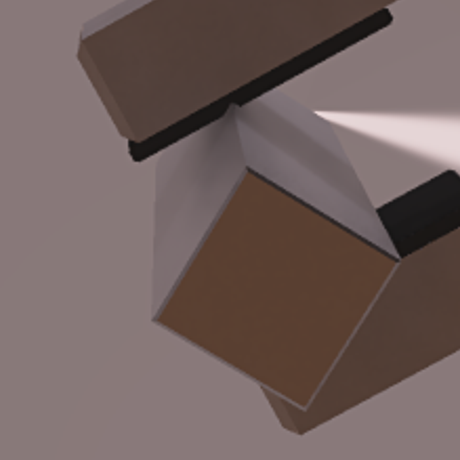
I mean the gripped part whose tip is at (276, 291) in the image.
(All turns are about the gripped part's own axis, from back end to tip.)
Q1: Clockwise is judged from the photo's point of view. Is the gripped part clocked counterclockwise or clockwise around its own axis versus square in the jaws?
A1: counterclockwise
